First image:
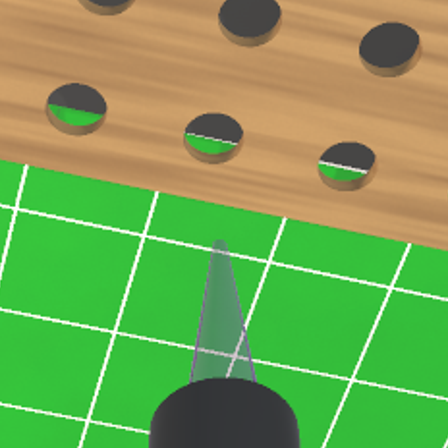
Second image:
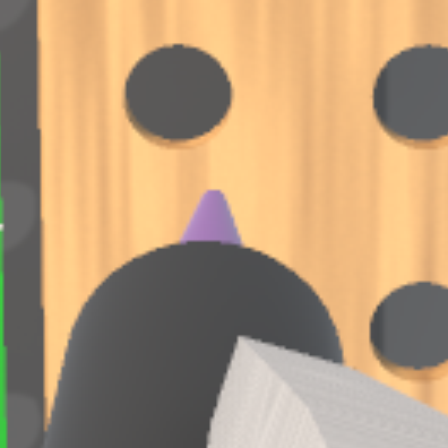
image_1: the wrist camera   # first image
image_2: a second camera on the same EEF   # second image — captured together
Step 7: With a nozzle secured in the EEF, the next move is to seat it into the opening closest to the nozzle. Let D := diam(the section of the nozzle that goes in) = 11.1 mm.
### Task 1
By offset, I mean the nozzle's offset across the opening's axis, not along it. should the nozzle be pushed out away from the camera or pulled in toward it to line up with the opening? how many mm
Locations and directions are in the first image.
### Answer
pushed out away from the camera, 4.4 mm
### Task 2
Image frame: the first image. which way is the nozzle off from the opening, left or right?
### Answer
right
